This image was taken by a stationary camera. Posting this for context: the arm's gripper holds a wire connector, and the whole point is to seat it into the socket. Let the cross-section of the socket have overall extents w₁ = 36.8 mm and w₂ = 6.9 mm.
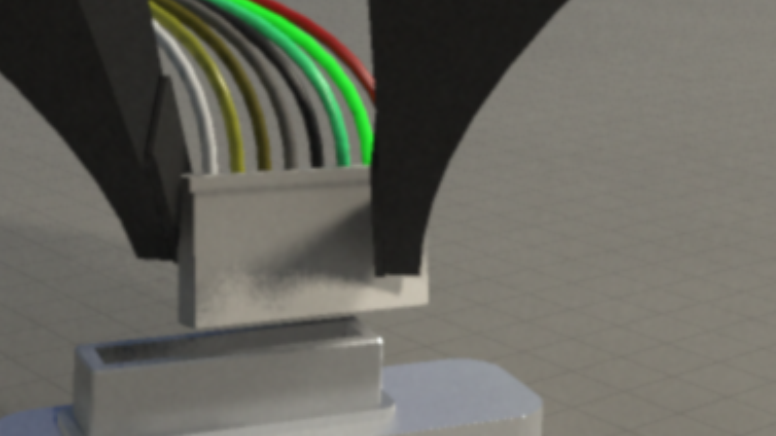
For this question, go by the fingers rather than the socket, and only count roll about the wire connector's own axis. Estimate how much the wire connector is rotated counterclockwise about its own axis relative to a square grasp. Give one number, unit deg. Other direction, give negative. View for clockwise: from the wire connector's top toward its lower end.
30.7

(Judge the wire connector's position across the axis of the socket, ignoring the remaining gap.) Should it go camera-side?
Yes.

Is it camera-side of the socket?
No.

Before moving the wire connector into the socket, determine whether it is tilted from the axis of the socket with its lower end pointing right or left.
Right

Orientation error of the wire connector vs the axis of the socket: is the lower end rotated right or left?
Right

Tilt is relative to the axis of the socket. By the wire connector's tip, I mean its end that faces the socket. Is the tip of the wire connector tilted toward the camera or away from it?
toward

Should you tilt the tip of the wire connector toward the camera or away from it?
away

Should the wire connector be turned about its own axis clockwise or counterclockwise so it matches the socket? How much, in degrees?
5.4° clockwise

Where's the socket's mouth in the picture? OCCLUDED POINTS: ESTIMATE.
(231, 341)

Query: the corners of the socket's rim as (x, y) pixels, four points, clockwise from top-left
(93, 348), (346, 321), (363, 335), (104, 364)

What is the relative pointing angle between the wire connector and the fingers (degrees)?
58.5

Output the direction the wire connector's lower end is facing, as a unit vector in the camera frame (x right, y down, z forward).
[0.02, 1.00, -0.08]

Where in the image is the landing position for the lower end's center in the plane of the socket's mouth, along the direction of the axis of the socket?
(306, 322)

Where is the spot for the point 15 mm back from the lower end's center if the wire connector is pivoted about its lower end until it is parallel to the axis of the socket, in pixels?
(309, 213)

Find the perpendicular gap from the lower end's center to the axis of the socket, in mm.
13.5
